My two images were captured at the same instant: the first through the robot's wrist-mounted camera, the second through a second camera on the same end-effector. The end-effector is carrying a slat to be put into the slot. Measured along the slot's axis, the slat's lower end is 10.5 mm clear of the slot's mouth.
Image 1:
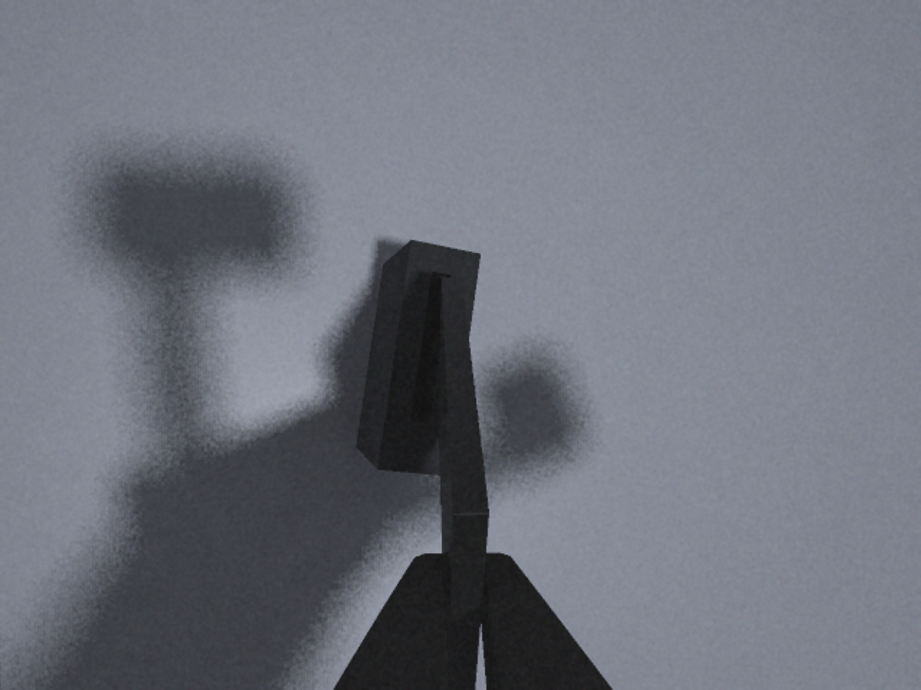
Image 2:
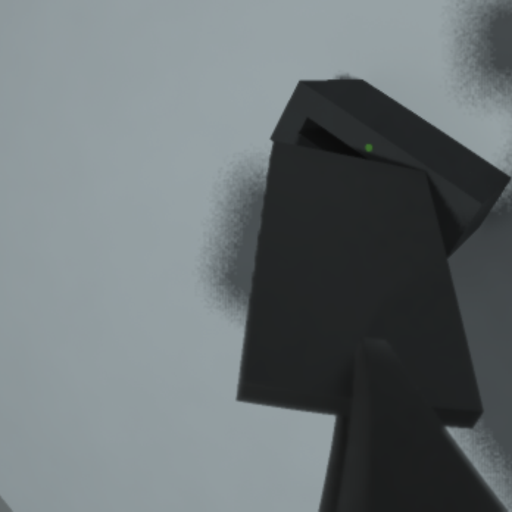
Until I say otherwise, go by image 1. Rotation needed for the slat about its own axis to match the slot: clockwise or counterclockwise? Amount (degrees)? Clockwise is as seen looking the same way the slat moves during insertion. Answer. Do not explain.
12° clockwise
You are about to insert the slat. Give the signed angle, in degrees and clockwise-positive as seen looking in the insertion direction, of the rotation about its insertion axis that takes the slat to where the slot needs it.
+12°
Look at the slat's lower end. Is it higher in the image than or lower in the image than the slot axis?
Lower
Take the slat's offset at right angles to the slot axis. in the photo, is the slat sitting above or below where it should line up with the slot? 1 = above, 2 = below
2
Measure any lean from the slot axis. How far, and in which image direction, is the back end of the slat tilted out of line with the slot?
11° to the left
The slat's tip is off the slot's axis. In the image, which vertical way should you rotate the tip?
Down
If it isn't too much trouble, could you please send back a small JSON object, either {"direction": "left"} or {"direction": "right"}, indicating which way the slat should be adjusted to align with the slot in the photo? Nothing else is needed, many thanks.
{"direction": "left"}
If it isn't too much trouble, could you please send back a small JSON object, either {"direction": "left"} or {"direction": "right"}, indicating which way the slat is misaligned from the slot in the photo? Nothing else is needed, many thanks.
{"direction": "right"}
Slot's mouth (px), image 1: (431, 347)
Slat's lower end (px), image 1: (449, 349)
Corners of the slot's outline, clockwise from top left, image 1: (431, 271), (451, 274), (430, 423), (410, 421)
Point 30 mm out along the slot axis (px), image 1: (464, 344)
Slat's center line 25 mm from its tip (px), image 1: (452, 409)
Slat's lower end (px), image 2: (348, 163)
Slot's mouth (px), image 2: (359, 164)
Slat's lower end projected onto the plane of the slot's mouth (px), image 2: (364, 158)
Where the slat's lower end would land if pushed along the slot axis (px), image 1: (438, 350)
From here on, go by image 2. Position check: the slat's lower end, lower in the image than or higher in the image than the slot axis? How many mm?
1 mm higher
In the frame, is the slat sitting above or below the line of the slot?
Above
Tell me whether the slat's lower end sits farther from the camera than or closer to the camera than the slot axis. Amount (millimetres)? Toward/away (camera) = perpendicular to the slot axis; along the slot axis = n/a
2 mm closer
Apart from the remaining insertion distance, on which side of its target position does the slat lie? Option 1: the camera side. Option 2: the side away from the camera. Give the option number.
1
